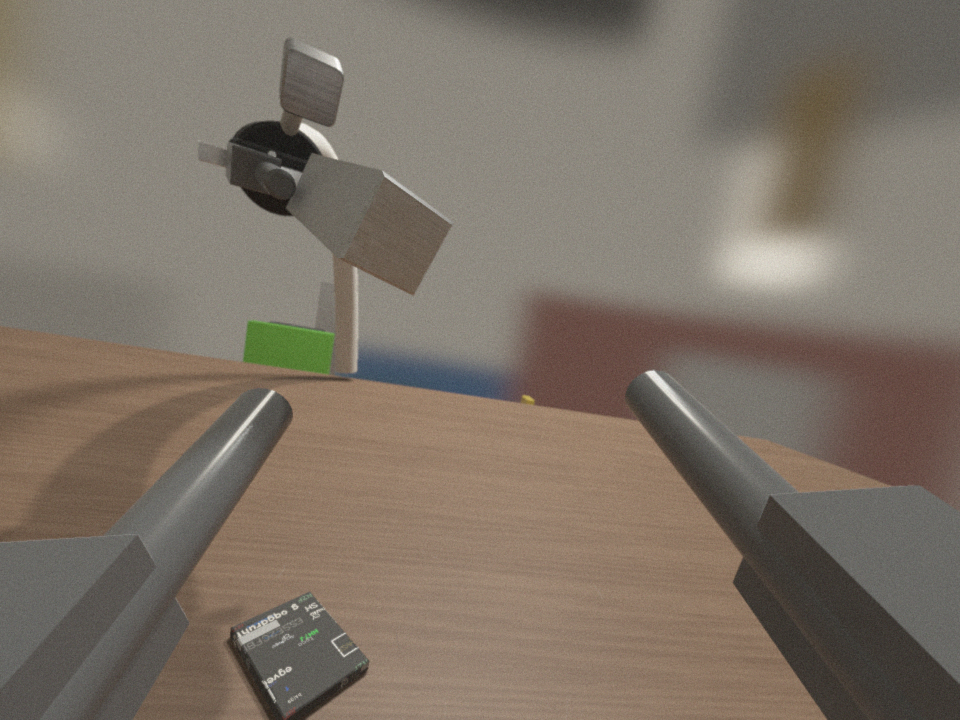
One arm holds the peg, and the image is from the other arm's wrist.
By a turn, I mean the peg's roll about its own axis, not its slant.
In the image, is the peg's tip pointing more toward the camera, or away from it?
Toward
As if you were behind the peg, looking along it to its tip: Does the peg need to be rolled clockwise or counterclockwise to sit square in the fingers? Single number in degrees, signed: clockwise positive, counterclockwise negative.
17
